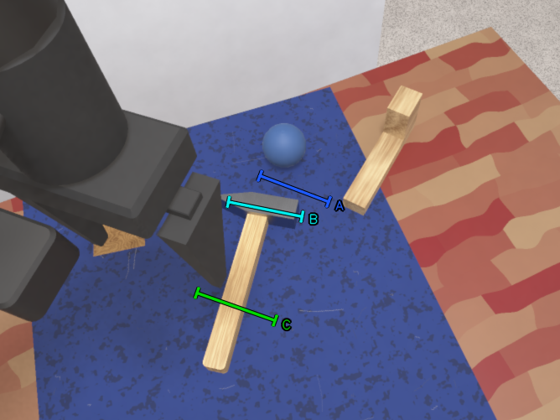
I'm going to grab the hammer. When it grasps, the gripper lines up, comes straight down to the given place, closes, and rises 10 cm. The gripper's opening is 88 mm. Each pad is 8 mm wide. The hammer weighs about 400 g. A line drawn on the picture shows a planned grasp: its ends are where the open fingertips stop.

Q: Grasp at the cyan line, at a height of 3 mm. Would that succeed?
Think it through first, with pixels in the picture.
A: Open fingertips: [228, 201] and [302, 216]
Way in: a finger hits the hammer at [224, 195].
Answer: No
